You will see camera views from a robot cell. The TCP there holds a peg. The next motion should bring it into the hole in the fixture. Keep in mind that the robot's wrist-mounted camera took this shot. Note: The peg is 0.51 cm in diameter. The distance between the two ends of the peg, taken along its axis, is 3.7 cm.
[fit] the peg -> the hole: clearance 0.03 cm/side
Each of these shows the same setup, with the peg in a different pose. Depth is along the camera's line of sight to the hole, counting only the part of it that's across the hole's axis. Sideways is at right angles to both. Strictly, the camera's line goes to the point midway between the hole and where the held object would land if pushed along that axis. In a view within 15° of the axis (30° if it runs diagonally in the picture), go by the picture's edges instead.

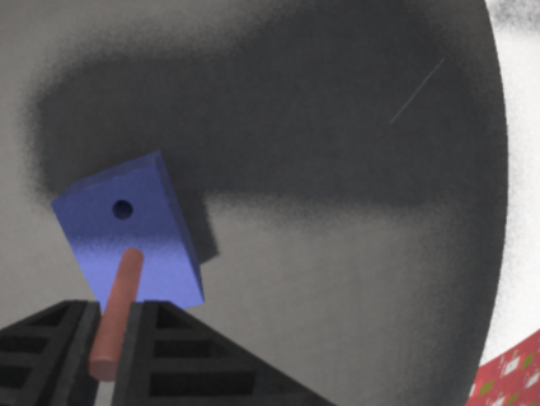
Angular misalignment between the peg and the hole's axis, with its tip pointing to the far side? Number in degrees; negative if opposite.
0

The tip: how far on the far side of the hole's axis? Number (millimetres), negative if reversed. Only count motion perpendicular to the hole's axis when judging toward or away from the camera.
4
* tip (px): (133, 257)

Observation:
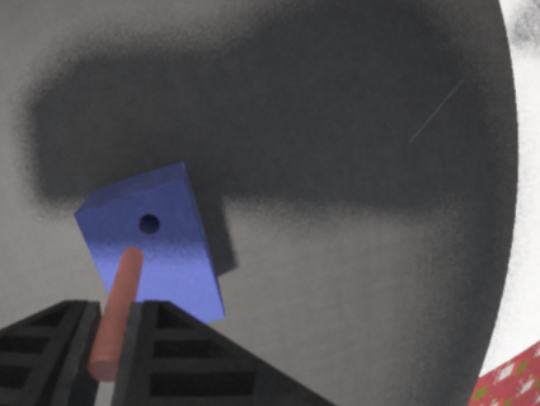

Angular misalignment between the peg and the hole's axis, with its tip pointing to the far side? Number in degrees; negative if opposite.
0

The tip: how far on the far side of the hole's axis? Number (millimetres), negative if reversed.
3
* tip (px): (133, 256)

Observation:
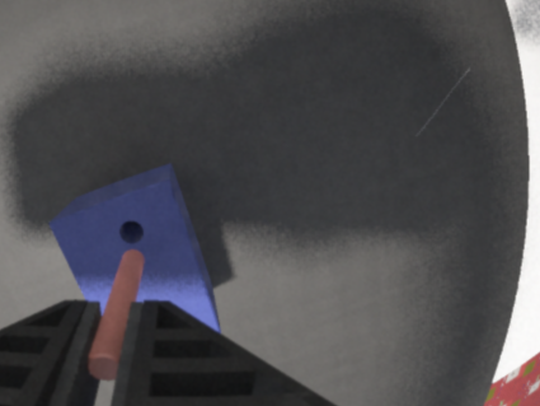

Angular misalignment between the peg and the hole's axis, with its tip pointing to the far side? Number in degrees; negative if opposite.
0

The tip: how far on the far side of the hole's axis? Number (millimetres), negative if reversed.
5
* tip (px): (133, 259)

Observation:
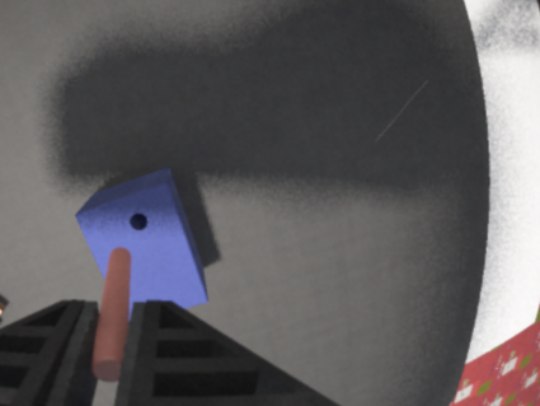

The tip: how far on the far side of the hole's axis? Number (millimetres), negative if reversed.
-1
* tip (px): (120, 256)

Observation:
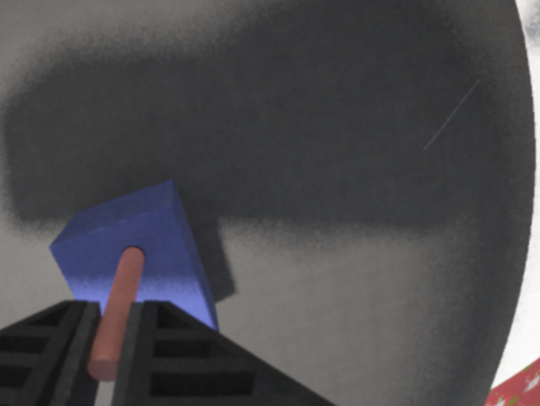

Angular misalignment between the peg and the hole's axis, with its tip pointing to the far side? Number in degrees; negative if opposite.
0

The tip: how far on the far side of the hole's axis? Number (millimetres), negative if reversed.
0
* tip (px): (133, 257)

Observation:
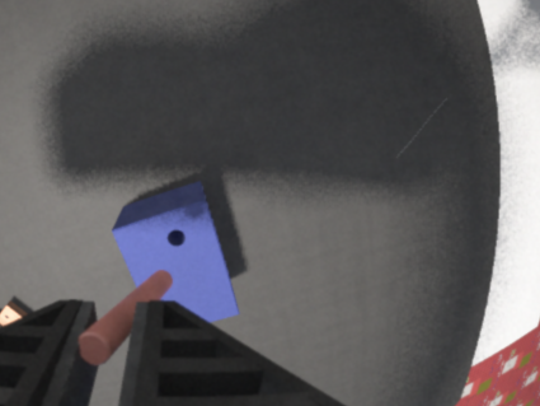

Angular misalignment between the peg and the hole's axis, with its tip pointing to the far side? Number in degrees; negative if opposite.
13

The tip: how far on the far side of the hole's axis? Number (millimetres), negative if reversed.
-2
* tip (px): (162, 280)

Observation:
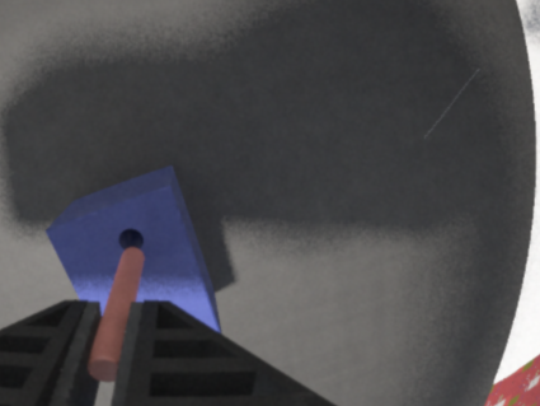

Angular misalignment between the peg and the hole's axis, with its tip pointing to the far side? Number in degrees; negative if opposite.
0

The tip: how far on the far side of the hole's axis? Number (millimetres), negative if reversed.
4
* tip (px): (133, 257)

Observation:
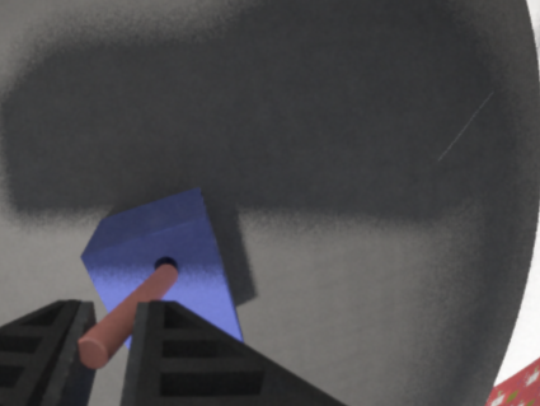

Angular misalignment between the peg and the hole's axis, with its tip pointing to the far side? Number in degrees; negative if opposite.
10

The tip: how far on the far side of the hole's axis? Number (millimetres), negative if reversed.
1
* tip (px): (167, 274)
